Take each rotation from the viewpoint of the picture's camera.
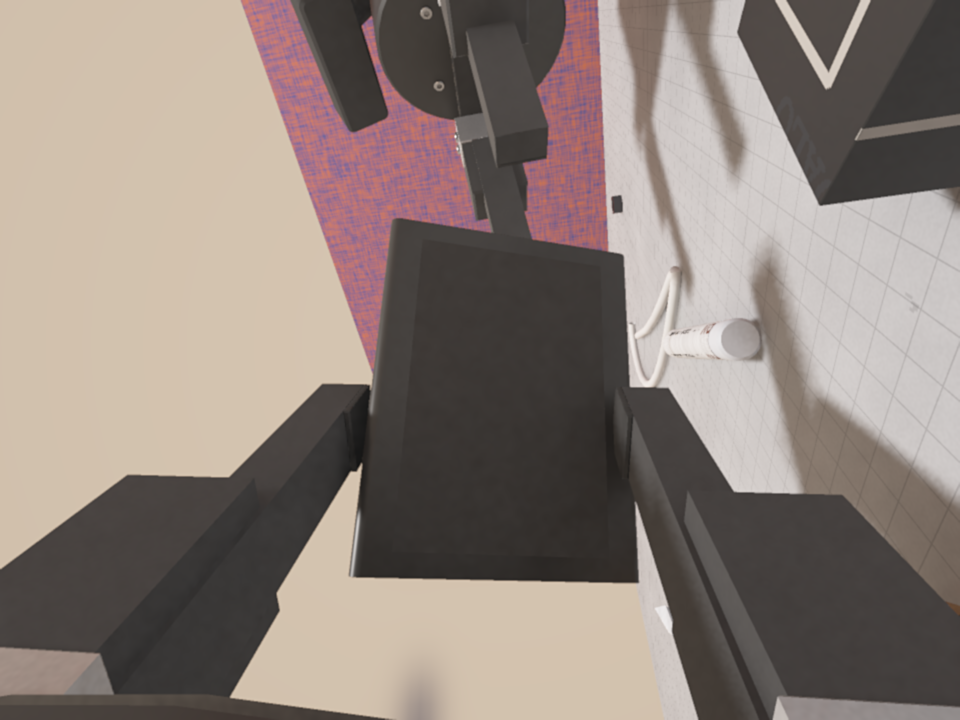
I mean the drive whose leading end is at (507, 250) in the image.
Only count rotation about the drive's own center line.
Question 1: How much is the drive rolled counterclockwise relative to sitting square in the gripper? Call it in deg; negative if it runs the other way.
-18
